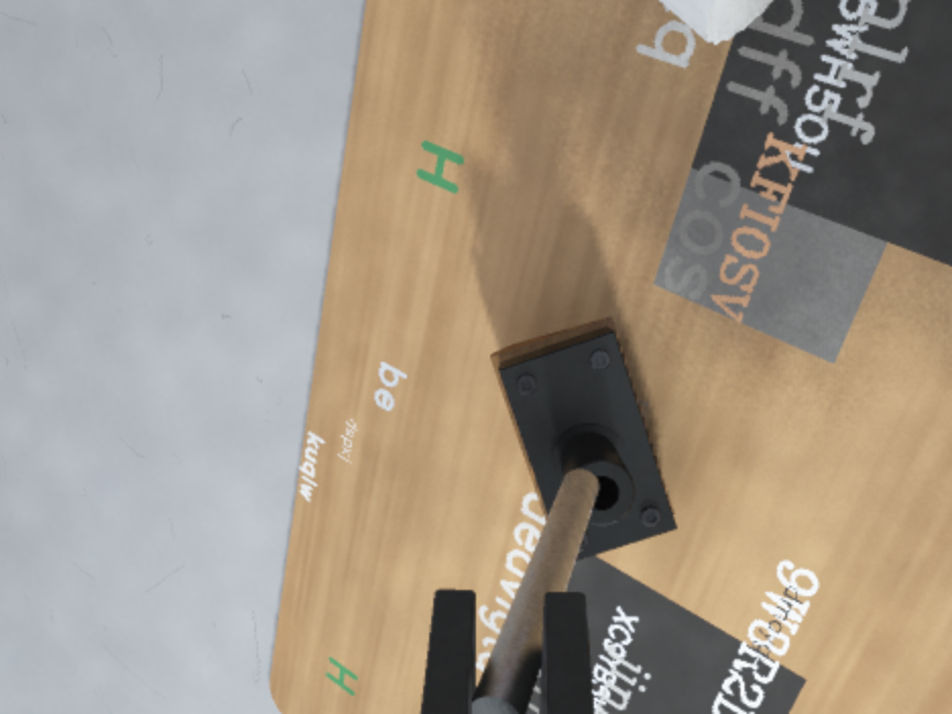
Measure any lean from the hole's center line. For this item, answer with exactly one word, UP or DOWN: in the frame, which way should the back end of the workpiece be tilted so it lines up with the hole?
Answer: UP
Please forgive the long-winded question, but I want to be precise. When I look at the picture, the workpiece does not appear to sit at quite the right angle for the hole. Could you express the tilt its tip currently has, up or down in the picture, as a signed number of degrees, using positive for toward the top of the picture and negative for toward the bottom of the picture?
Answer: +11°
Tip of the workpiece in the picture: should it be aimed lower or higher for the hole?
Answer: lower
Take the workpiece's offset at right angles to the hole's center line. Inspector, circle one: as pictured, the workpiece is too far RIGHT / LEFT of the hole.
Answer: Left
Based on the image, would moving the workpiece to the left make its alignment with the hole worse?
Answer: Yes
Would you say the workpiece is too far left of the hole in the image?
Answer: Yes
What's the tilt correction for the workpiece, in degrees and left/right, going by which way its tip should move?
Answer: 12° left
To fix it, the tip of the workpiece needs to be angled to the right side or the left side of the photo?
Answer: It needs to be angled to the left side.
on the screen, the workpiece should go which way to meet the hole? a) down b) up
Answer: a
